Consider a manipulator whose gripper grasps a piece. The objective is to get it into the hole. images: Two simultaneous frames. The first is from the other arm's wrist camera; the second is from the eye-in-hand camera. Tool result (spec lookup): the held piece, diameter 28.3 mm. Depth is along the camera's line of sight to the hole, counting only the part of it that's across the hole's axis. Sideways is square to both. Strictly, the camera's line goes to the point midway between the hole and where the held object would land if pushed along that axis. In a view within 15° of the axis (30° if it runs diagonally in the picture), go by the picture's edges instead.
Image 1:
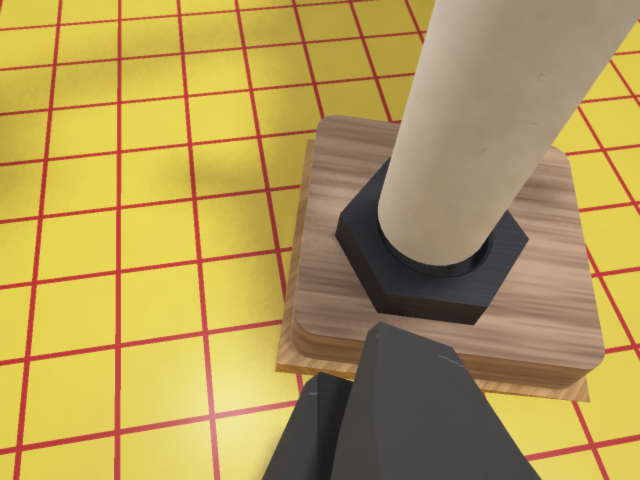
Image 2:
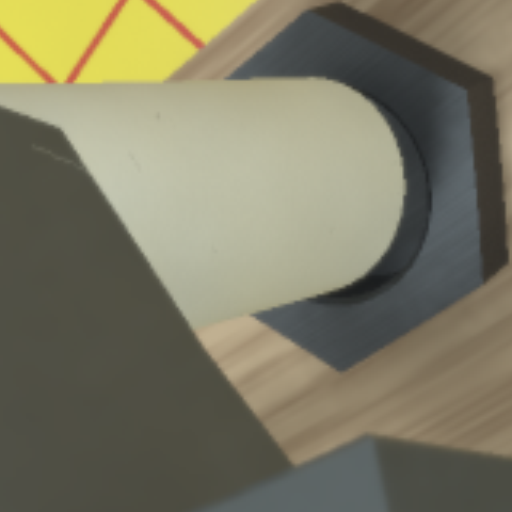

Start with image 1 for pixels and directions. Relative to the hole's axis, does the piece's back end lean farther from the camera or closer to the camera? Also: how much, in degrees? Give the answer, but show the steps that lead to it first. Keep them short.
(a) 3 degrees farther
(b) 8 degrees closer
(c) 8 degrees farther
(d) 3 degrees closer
If it were straight, the piece would be seen about 39° from end-on
It's seen about 31° from end-on
Its back end leans 39 - 31 = 8° closer to the camera, so its tip points farther from the camera
Final answer: b
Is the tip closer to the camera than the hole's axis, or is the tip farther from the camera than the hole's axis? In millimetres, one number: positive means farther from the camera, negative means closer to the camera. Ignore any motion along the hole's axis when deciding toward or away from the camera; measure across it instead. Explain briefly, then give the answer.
Image 1: tip at x=433, y=214, hole at x=435, y=226
Image 2: tip at x=308, y=185, hole at x=327, y=195
Let g be the gap along the axis, d the offset away from image 1's camera, and s the offset to the right in image 1
s ≈ -1.7 mm
In image 1 it looks 2.6 mm out along the axis: 0.62 g + 0.79 d + 0.01 s = 2.6
In image 2 it looks -2.2 mm across the axis (down is positive): 0.98 d - 0.22 s = -2.2
Solving: g = 7.6 mm, d = -2.6 mm
Final answer: -2.6
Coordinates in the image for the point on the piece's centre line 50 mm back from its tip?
x=496, y=79
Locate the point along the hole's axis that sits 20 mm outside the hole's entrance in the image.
x=458, y=178
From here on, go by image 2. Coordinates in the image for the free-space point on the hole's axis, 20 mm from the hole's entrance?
x=257, y=229
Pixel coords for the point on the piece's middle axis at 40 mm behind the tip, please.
x=130, y=212
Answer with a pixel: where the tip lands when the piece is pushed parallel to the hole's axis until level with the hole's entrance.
x=333, y=173
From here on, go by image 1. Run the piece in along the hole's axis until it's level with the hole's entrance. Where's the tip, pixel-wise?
x=425, y=230
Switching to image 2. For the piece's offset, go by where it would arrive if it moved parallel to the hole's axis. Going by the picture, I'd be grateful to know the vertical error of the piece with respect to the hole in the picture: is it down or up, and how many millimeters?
Up, 2.3 mm
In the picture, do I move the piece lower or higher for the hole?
Move it lower in the picture.
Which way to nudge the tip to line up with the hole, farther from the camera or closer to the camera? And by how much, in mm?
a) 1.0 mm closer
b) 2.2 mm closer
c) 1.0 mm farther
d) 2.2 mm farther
d
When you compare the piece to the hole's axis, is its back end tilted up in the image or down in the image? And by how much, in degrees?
Up, 8 degrees
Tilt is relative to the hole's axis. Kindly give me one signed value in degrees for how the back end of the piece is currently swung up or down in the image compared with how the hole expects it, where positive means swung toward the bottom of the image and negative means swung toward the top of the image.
-8°
